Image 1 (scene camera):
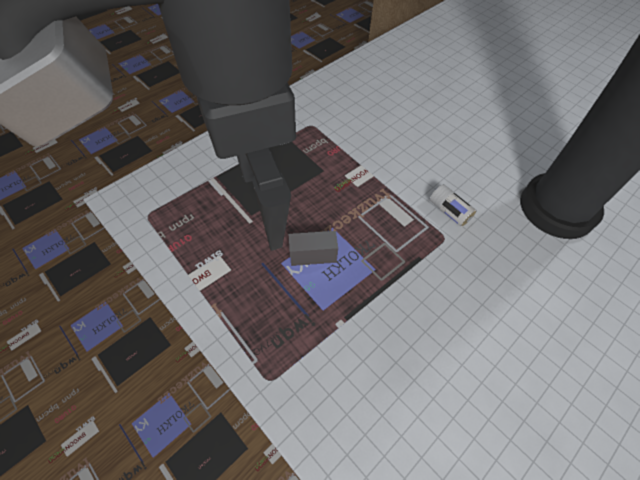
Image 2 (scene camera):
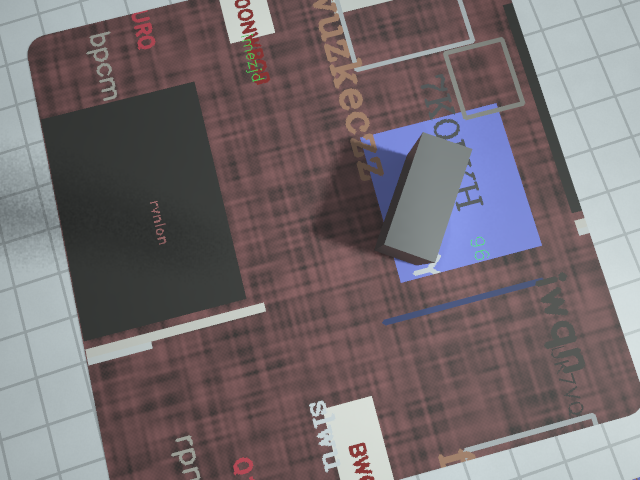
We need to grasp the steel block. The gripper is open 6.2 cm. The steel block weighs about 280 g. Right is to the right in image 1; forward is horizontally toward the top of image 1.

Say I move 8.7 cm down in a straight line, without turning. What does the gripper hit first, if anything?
Nothing
